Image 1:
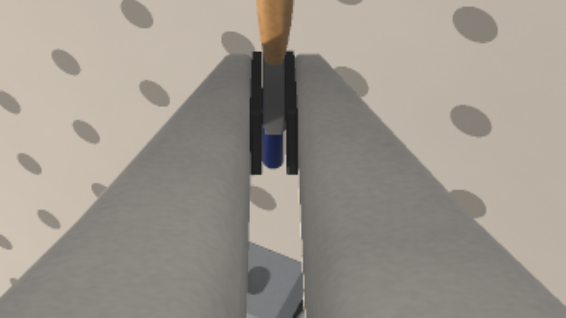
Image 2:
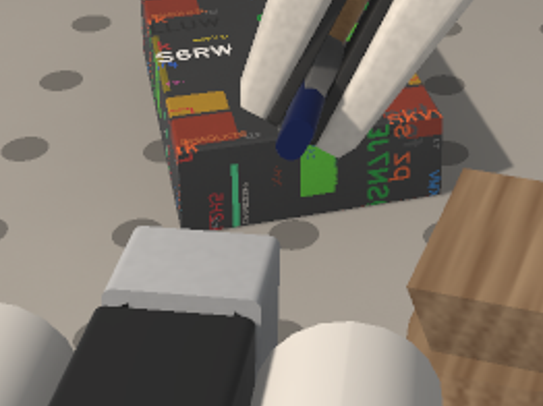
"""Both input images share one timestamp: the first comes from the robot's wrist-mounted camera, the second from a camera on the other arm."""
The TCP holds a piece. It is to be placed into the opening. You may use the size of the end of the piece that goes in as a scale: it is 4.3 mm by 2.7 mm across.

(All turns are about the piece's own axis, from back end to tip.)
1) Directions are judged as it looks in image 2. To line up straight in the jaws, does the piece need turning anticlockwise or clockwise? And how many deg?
0°
